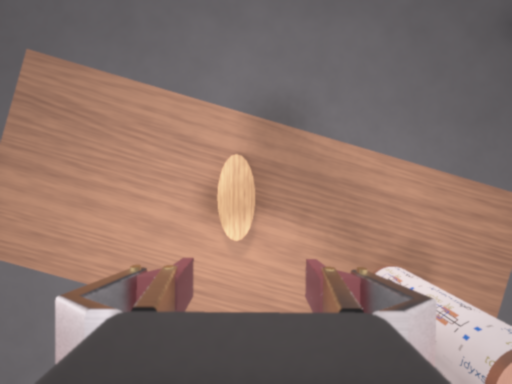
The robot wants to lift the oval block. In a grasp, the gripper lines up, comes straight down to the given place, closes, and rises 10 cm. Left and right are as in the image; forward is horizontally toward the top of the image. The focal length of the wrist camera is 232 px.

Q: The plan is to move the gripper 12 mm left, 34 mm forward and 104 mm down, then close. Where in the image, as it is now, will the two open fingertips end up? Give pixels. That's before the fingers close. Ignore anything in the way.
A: (207, 204) and (269, 205)

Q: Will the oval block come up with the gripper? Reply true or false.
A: true
